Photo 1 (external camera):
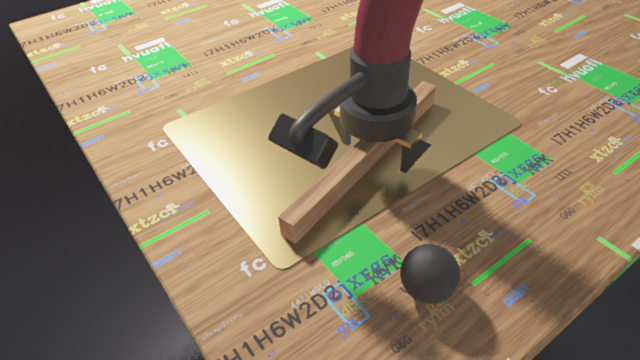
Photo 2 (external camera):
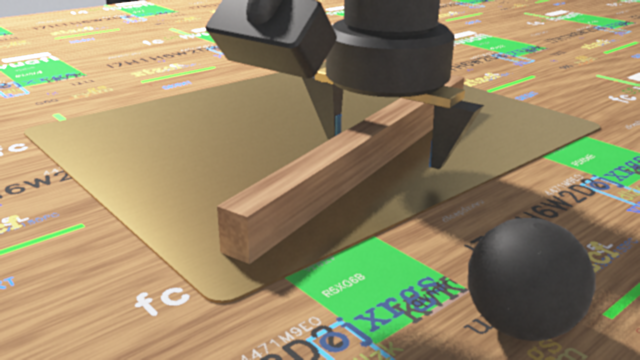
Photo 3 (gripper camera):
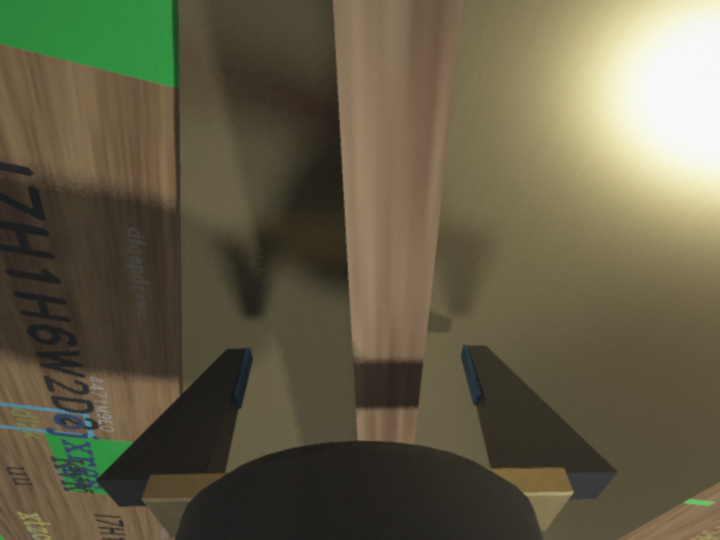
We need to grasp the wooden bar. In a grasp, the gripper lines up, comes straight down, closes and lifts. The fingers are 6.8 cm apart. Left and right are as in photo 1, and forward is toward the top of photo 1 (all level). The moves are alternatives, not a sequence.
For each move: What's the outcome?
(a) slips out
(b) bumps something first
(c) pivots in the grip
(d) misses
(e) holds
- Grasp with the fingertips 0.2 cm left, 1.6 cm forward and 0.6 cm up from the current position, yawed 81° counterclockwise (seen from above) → b
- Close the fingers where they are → e
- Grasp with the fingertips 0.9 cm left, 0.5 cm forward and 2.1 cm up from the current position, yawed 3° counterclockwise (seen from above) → d
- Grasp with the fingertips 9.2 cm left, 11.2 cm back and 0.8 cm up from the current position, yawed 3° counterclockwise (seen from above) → d
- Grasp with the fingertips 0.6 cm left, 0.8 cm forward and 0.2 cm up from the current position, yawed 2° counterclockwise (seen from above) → e
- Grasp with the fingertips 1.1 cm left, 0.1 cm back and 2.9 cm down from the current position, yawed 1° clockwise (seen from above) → b
